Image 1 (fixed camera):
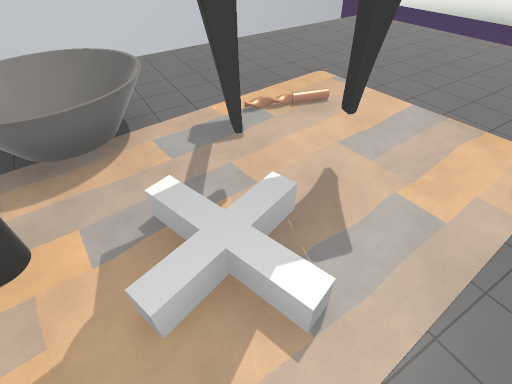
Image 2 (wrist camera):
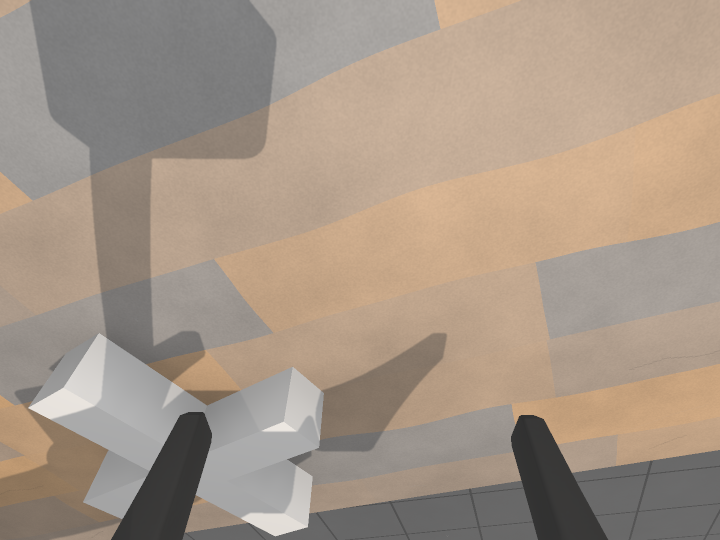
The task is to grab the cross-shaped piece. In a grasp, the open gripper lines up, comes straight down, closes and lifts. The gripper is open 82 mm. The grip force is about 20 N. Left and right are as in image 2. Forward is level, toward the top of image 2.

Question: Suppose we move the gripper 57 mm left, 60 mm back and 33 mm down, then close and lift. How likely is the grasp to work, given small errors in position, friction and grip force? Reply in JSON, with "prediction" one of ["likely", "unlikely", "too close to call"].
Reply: {"prediction": "likely"}
